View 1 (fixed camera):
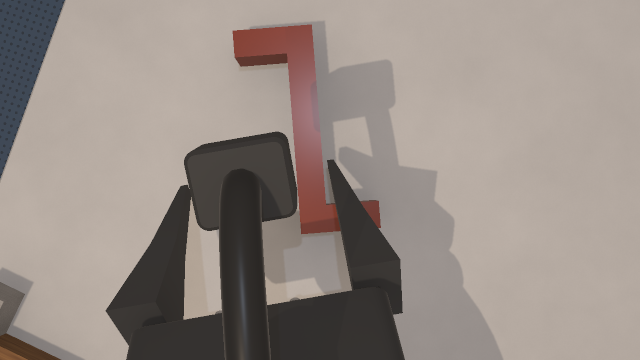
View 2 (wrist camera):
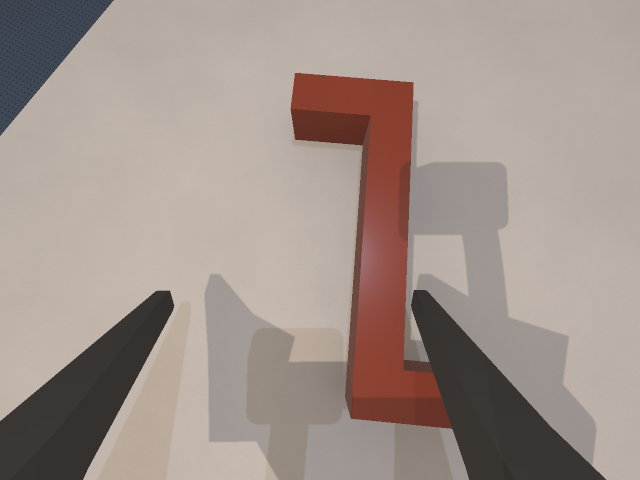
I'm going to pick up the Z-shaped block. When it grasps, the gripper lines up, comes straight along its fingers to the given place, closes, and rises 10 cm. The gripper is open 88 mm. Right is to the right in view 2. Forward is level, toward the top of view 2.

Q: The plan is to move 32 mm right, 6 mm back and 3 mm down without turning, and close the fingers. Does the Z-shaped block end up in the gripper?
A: Yes
